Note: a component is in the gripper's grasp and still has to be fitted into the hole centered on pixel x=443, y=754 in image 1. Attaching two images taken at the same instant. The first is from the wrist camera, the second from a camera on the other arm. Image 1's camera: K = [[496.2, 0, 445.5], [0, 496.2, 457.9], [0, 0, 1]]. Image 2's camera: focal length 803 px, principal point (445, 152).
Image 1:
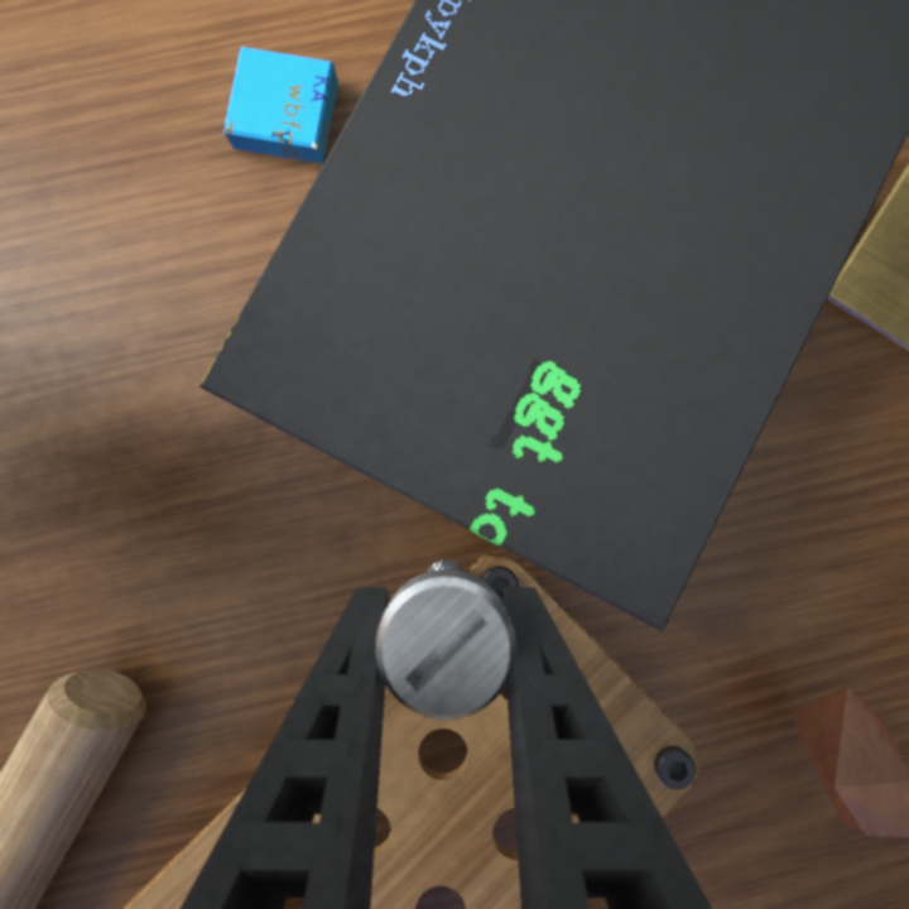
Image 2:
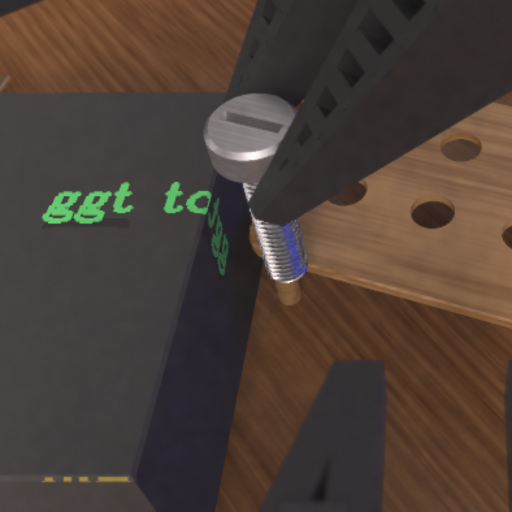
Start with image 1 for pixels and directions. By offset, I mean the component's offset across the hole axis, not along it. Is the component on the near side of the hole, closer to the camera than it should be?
Yes
